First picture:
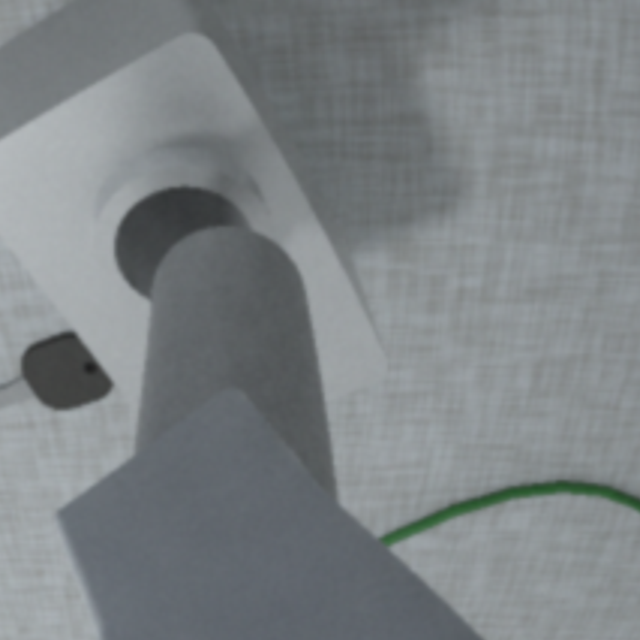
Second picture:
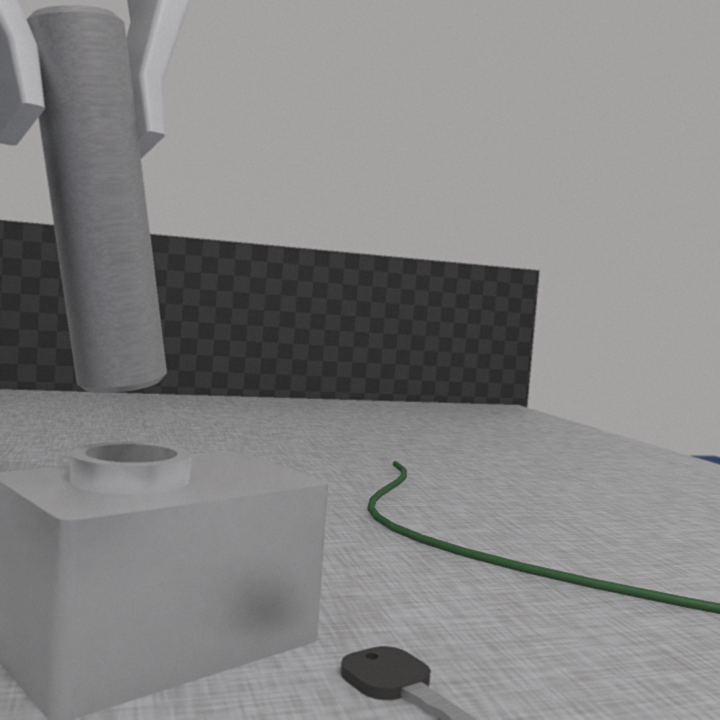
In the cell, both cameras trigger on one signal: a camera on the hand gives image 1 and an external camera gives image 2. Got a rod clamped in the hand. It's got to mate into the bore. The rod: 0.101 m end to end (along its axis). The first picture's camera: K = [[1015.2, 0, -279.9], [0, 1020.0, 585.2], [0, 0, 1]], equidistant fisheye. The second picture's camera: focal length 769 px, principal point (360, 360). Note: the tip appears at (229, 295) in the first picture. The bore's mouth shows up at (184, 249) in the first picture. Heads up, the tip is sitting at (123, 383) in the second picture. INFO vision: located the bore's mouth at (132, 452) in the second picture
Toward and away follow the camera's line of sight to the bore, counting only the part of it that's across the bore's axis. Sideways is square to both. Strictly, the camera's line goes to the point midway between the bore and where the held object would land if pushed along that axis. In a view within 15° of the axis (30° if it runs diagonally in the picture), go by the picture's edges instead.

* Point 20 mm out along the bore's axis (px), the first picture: (194, 316)
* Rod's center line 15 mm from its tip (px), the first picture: (231, 339)
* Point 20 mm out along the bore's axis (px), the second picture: (135, 384)
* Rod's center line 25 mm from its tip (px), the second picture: (112, 299)
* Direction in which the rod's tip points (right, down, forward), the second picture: [0.07, 0.98, 0.20]
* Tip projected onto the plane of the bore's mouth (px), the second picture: (120, 448)
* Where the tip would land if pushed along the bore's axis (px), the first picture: (216, 231)
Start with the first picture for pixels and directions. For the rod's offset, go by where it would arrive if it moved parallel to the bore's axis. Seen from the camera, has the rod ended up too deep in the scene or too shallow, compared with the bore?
Too shallow
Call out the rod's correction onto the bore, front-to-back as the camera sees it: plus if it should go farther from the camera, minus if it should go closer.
+2.7 mm
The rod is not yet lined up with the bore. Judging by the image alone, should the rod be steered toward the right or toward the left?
Toward the left
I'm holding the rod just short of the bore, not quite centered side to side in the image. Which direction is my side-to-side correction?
Leftward.
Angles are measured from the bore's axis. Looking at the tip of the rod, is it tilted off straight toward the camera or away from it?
Away
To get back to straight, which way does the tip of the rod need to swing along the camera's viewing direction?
Toward the camera
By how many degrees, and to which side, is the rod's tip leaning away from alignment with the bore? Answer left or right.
4 degrees, right
